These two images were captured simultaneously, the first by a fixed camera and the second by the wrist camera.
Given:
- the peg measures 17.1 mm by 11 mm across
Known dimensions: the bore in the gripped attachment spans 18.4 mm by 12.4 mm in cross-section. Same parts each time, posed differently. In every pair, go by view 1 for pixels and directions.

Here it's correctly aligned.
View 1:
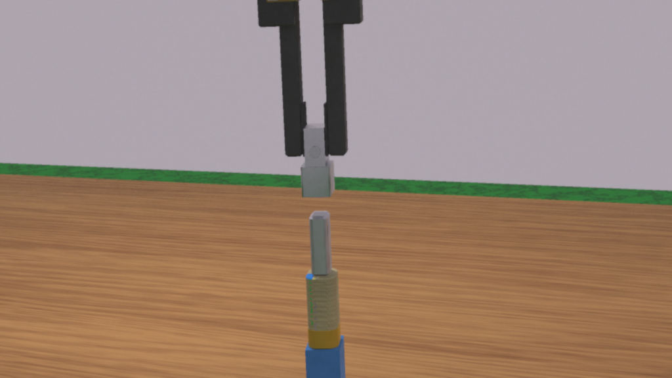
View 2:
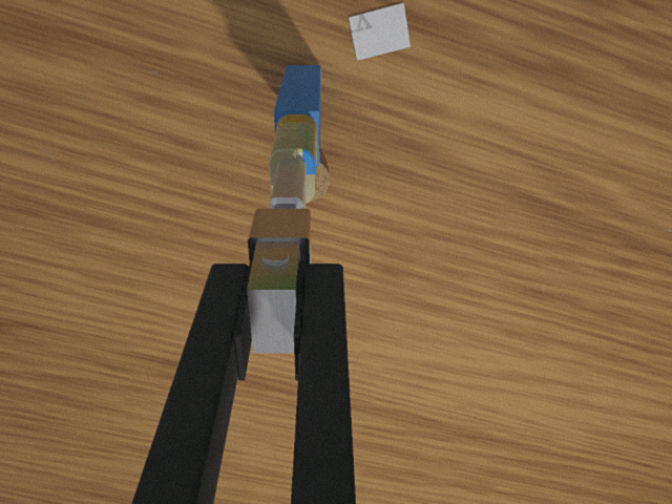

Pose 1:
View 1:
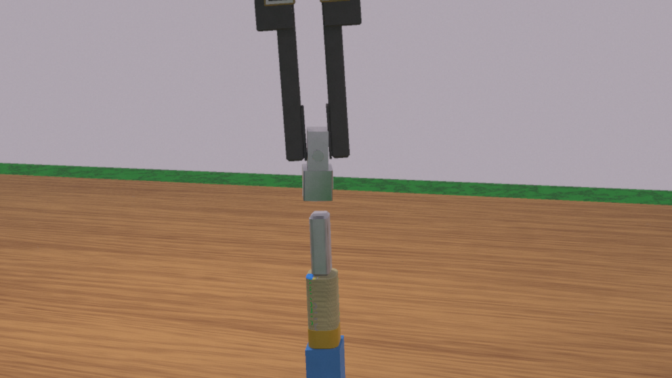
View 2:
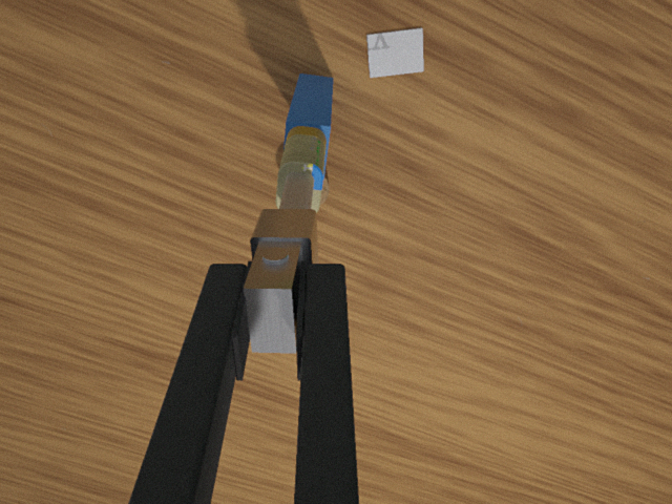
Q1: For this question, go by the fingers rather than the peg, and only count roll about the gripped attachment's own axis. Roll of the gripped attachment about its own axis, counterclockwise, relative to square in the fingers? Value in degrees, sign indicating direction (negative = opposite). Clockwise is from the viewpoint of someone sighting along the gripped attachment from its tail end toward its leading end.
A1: 2
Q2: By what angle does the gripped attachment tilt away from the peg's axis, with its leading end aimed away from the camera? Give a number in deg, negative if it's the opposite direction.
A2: 0
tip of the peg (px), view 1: [319, 213]

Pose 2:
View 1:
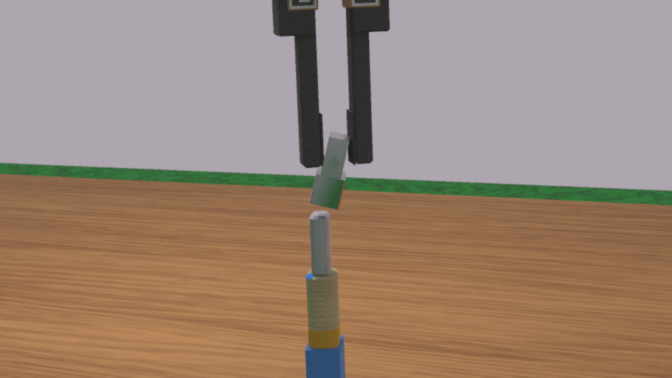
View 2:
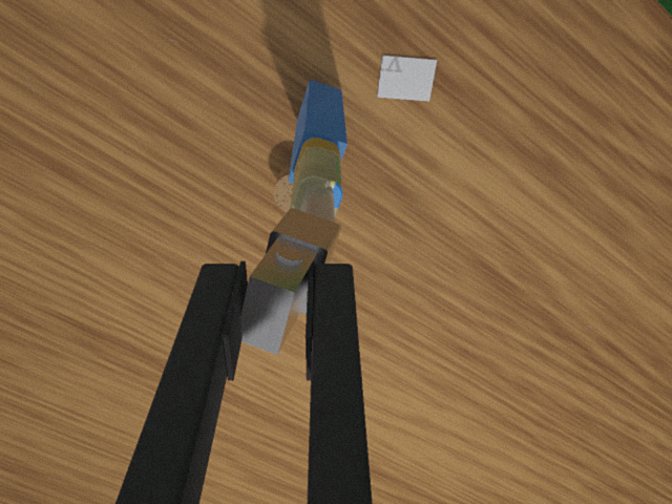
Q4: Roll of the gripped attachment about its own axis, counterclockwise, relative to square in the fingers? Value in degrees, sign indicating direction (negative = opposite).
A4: -15
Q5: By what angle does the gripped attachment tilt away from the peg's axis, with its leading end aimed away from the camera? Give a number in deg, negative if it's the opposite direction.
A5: 2
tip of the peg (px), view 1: [319, 213]

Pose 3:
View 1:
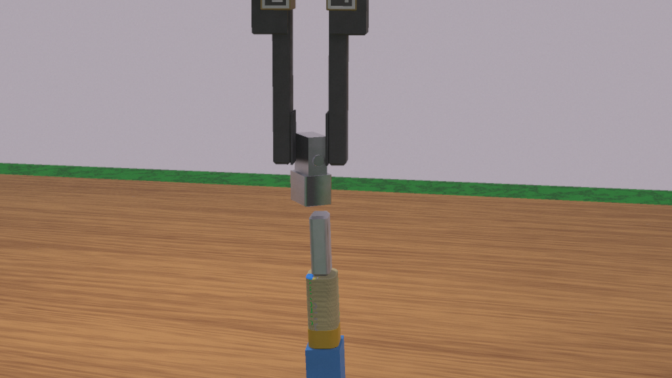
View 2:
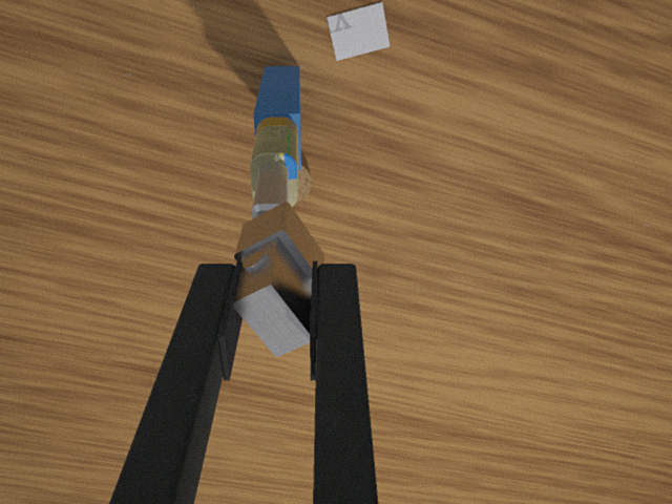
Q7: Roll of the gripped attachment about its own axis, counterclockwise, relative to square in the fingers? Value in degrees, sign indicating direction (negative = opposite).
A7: 30
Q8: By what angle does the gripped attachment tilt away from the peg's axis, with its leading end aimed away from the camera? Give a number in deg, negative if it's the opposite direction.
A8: 0
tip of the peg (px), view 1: [319, 213]

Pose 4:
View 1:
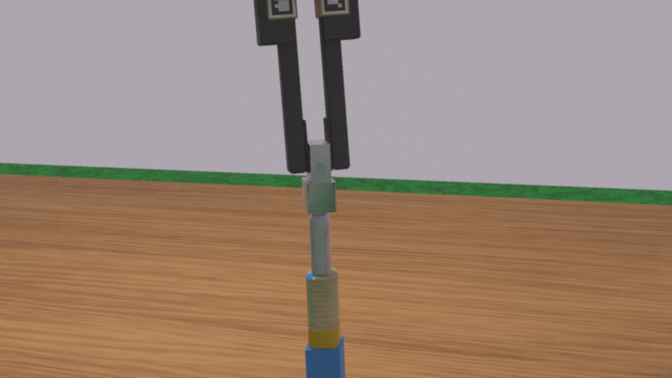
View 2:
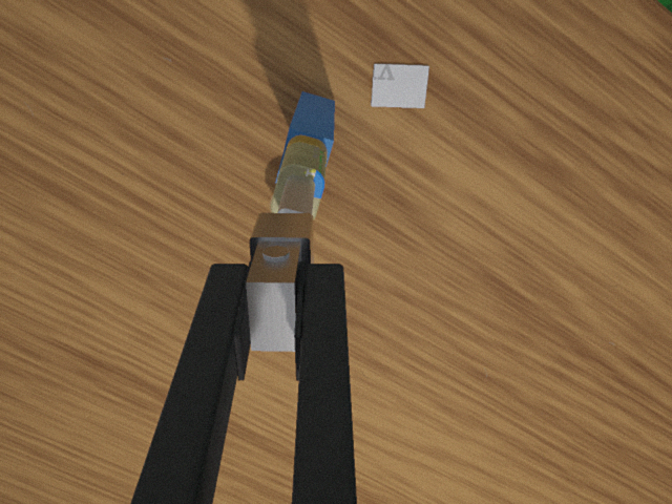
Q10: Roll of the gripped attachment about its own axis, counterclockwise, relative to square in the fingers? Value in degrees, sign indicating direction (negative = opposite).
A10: 0
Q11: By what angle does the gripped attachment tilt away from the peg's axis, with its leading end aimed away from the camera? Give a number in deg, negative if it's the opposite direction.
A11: 0
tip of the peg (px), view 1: [319, 213]
